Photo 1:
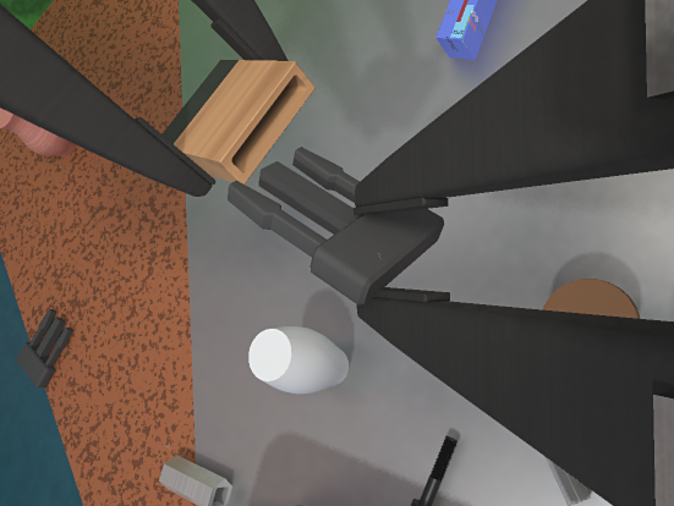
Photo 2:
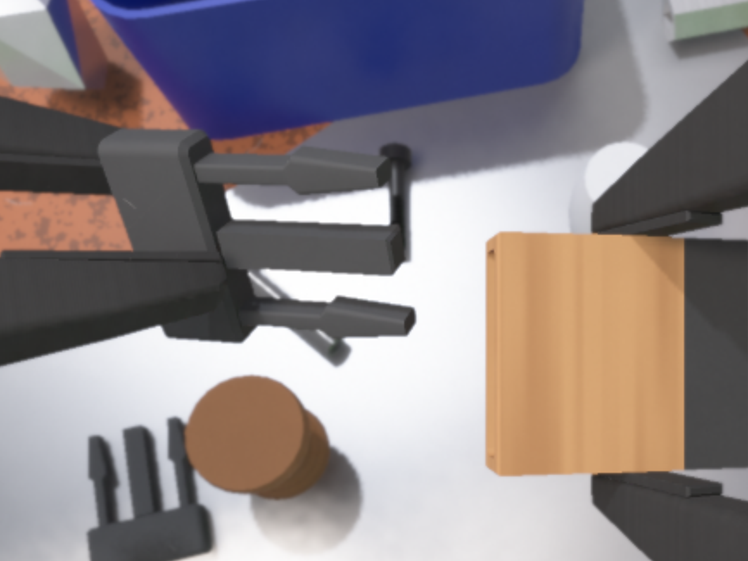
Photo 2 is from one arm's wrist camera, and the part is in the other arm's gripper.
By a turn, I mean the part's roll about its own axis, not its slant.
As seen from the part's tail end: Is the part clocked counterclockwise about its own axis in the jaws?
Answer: yes
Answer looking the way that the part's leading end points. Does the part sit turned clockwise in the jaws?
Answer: no
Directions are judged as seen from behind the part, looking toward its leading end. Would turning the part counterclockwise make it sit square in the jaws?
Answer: no
